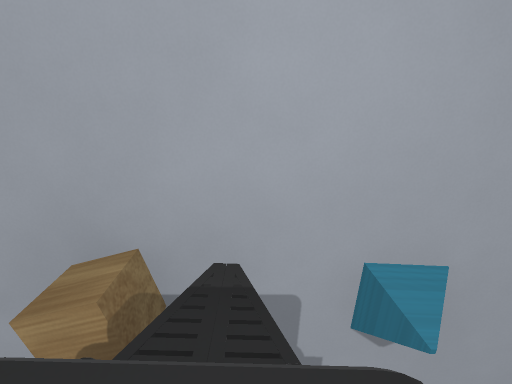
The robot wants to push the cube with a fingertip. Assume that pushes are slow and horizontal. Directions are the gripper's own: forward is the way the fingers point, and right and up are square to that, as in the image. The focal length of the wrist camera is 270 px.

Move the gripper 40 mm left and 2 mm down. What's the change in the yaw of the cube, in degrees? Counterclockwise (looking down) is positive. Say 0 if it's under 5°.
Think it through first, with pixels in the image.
The push goes from (226, 271) to (117, 272).
In the image, it goes mostly left.
The center of mass is at (101, 313). Projected to the push's height, it's at (112, 297).
The push's line passes above the center of mass.
Pushing left, above the center of mass, turns it counterclockwise.
Answer: 48
